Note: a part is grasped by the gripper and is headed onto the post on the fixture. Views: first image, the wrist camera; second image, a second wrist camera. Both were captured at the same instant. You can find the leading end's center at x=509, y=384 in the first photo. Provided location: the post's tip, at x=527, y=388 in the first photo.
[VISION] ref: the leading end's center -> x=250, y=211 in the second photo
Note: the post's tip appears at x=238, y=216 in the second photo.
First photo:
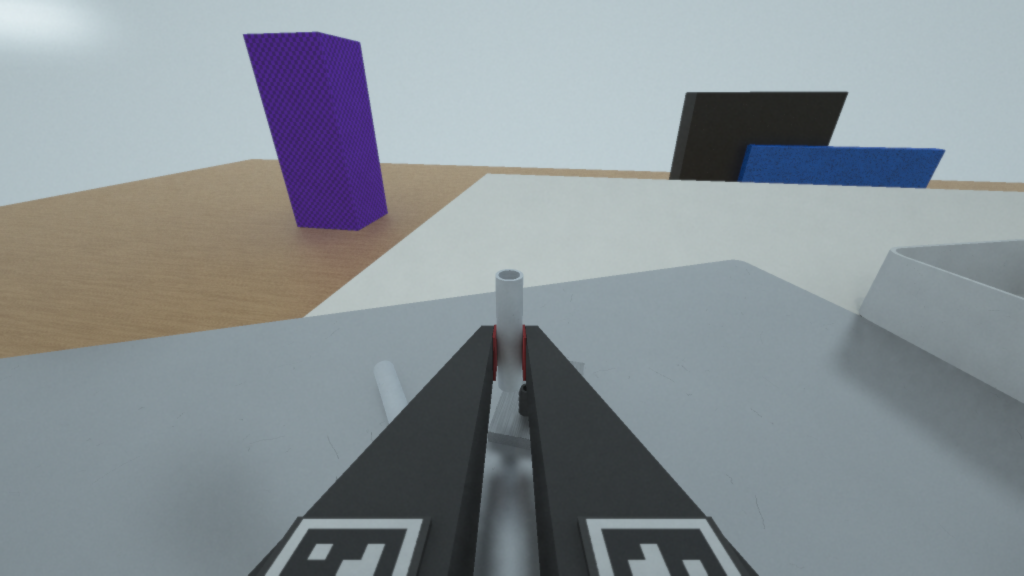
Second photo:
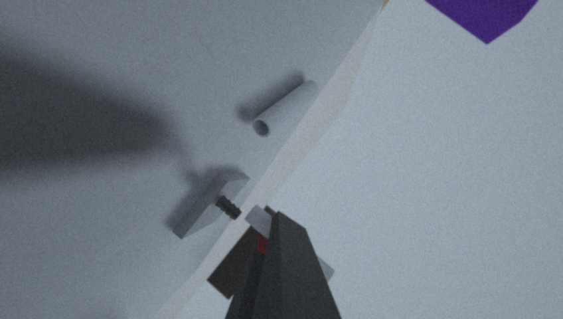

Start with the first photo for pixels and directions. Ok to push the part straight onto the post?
Not yet. Shift the part 7 mm right and 2 mm farther from the camera. Then push it straight on.
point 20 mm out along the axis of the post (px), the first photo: x=527, y=350
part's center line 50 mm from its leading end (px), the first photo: x=509, y=277
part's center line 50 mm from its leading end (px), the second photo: x=326, y=276
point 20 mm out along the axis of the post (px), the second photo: x=267, y=241
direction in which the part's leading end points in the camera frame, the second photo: [-0.77, -0.63, 0.10]
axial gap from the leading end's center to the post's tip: 4 mm
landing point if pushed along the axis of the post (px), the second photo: x=245, y=207
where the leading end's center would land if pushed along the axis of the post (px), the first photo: x=509, y=390

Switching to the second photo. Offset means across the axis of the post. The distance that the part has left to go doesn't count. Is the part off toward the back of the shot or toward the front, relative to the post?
Toward the front

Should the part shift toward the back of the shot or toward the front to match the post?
Toward the back
